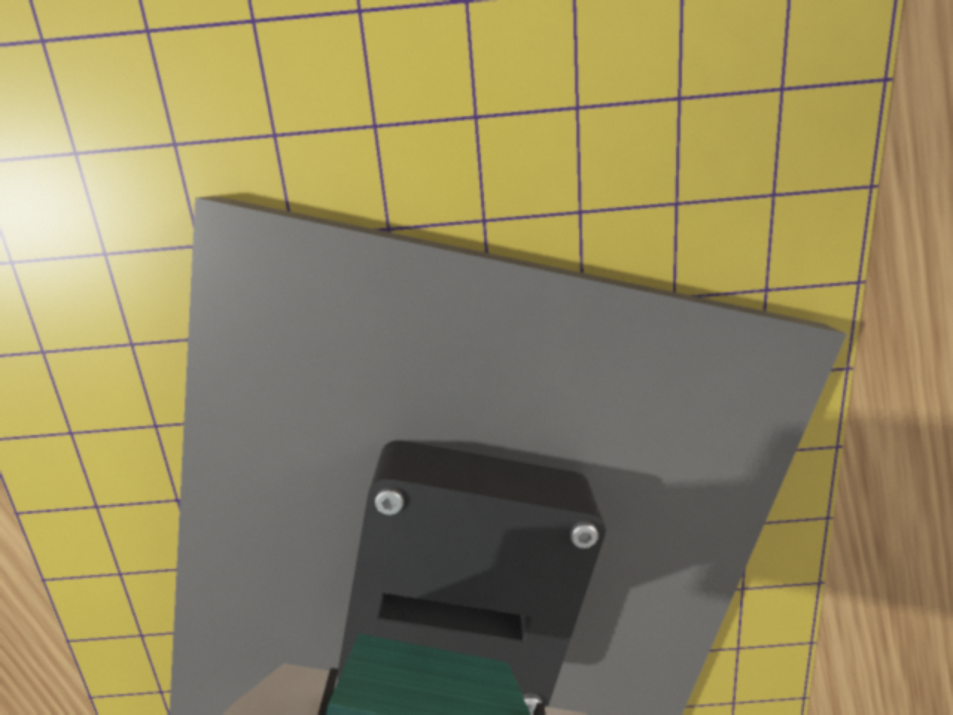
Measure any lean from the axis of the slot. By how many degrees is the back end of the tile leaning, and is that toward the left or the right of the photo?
3°, toward the right.
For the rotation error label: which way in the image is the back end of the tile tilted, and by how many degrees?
Right, 3°
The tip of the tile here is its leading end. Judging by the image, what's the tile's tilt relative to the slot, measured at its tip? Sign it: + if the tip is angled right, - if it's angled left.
-3°
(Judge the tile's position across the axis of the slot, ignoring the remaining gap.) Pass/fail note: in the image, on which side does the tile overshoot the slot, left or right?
Left
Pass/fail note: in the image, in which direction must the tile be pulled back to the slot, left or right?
Right
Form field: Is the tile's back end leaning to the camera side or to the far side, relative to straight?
The back end leans 31° to the camera side.
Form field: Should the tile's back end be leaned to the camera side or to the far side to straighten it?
The back end should be leaned 31° to the far side.
